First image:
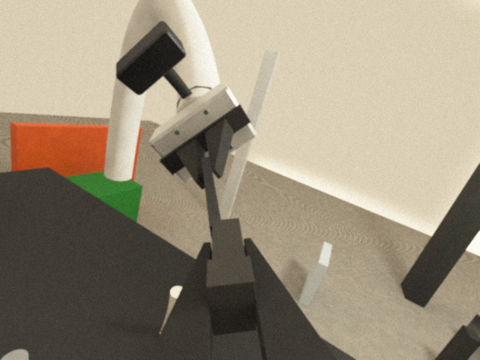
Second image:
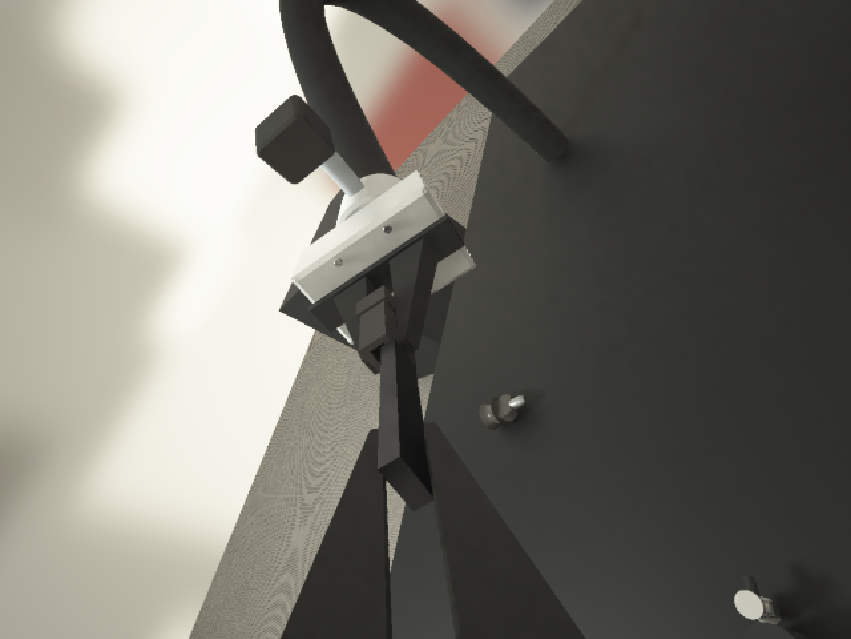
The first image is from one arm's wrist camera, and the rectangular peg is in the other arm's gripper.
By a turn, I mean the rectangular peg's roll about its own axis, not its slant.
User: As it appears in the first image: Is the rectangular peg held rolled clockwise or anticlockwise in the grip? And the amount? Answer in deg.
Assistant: 28.4° clockwise
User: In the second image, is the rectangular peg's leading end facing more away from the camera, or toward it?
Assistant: away
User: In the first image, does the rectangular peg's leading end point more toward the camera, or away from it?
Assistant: toward
